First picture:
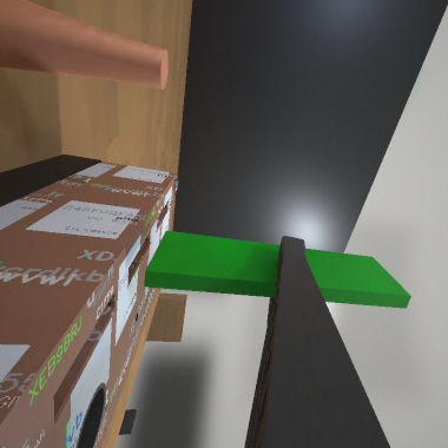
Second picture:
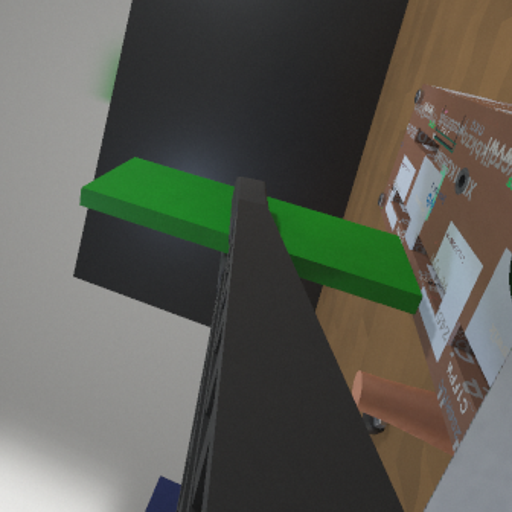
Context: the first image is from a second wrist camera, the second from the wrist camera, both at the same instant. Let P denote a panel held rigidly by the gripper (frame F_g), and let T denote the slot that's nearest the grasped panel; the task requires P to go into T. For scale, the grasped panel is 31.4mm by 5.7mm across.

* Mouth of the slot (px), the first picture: [141, 253]
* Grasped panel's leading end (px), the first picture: [156, 254]
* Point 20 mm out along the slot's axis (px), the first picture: [199, 258]
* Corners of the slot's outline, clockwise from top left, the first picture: [152, 228], [151, 241], [128, 285], [129, 268]
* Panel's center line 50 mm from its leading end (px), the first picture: [290, 269]
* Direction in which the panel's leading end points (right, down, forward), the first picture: [-0.96, -0.15, -0.24]
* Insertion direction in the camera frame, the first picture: [-0.96, -0.14, -0.25]
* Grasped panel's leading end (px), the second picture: [406, 270]
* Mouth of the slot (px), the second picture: [425, 268]
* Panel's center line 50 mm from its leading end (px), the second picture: [239, 218]
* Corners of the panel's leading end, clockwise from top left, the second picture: [399, 236], [423, 296], [415, 315], [393, 251]
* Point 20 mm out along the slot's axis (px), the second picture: [355, 246]
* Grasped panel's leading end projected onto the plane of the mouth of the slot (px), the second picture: [425, 276]
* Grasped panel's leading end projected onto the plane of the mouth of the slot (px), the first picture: [140, 253]
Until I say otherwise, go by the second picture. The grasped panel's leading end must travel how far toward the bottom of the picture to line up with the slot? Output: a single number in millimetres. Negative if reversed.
-2
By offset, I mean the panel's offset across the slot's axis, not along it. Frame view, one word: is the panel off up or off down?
down
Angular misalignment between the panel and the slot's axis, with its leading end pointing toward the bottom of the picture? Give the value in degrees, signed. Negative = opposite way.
0
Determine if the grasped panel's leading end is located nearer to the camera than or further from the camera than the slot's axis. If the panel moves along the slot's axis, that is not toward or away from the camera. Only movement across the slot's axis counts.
Nearer
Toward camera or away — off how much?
2 mm toward the camera.
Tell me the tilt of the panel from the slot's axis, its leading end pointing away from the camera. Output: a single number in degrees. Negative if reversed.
1
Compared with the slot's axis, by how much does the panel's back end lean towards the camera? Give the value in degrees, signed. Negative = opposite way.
1
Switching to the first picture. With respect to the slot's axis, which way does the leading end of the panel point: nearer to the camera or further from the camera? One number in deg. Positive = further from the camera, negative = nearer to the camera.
1
